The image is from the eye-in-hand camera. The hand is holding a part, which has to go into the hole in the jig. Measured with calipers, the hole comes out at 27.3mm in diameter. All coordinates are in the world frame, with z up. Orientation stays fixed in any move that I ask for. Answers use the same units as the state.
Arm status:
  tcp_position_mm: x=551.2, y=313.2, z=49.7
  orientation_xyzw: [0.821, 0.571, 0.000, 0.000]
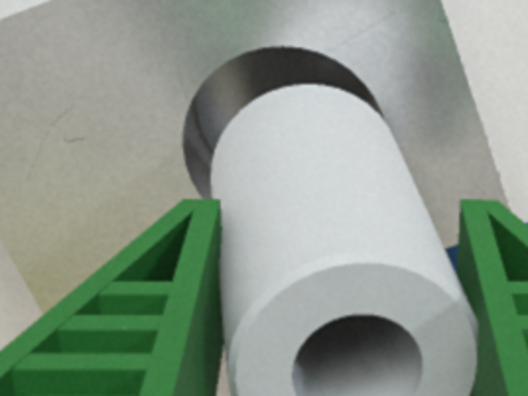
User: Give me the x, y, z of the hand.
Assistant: x=551.2, y=313.2, z=49.7
